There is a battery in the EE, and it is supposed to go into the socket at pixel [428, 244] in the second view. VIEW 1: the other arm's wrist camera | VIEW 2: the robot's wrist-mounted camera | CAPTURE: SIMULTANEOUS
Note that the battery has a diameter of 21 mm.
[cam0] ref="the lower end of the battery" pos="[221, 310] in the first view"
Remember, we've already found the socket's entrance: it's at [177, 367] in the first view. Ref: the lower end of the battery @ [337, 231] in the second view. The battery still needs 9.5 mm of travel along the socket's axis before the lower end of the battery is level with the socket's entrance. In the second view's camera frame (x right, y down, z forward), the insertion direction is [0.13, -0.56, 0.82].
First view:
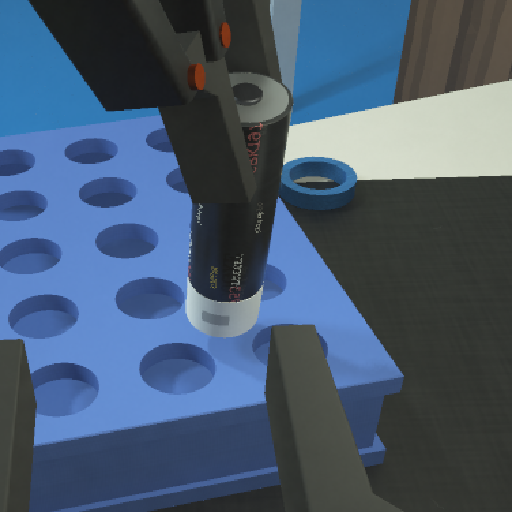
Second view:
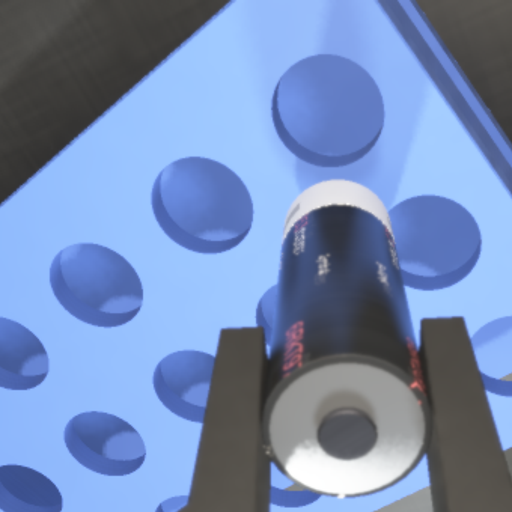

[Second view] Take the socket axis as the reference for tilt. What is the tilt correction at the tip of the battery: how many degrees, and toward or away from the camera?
7° toward the camera

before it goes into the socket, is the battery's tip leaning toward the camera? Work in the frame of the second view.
no

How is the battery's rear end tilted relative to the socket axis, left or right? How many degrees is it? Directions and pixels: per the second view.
right, 7 degrees

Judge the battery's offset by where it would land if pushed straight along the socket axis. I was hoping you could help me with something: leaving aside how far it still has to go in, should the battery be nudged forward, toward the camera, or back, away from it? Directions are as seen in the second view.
back

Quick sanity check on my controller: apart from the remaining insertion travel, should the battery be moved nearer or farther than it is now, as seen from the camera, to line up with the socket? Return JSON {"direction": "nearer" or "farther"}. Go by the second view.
{"direction": "farther"}
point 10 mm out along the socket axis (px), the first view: [177, 340]
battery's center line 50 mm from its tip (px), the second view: [343, 353]
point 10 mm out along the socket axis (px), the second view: [426, 267]
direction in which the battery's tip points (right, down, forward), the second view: [-0.01, -0.48, 0.88]
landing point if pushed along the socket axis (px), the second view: [343, 211]
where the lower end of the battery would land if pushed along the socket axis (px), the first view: [220, 336]

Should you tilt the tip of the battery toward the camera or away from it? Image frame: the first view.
toward

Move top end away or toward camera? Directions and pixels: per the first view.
away

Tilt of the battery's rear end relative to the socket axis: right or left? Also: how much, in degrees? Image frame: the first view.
right, 2 degrees

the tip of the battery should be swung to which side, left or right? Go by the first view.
right
